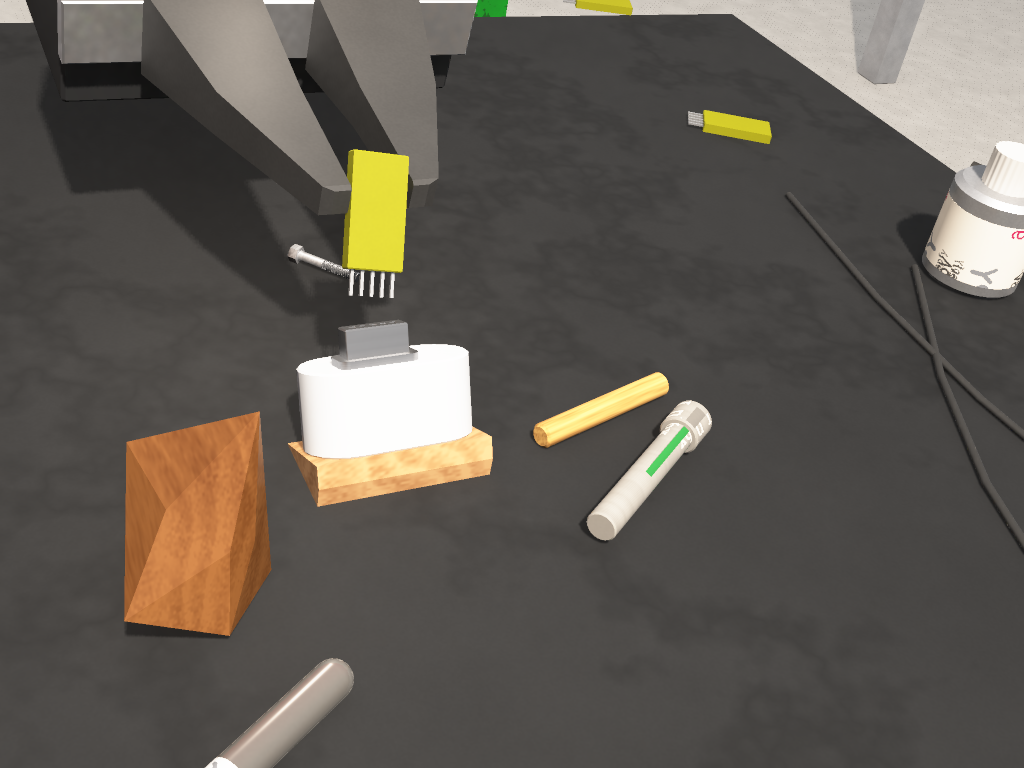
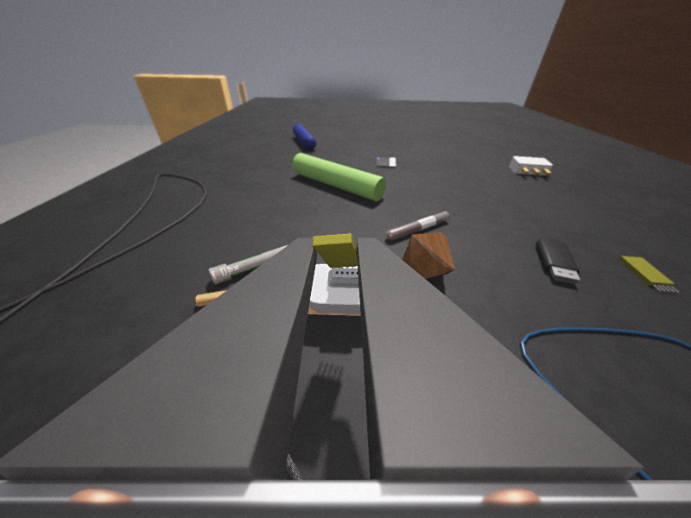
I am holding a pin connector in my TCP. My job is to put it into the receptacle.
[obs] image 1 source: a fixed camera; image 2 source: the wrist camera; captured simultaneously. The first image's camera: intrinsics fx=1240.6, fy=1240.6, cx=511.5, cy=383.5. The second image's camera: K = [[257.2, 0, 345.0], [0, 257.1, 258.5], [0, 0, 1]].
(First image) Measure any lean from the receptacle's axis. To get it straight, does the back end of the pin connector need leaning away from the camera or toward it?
Toward the camera
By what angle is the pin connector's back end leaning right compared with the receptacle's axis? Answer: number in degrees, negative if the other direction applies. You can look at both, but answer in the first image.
7.1
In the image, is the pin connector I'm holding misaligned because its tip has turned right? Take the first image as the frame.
No
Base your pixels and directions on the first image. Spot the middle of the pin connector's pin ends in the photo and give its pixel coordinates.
(370, 296)
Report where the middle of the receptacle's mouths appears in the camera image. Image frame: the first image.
(372, 324)
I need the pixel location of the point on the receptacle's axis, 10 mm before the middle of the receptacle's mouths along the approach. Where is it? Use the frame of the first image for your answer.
(370, 282)
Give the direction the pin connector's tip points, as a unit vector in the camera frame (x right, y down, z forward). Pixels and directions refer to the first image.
[-0.06, 1.00, 0.06]
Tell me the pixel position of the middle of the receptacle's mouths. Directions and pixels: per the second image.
(347, 272)
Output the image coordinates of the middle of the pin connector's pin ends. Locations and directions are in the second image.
(347, 267)
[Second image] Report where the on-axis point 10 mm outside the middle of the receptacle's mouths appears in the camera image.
(347, 264)
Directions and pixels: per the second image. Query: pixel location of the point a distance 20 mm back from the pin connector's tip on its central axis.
(339, 252)
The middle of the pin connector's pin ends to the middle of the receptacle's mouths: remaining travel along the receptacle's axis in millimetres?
6.6 mm
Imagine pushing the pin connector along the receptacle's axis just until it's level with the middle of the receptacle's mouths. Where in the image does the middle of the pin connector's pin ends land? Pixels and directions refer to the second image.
(347, 272)
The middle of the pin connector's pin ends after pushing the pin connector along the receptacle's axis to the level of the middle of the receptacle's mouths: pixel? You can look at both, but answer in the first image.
(372, 324)
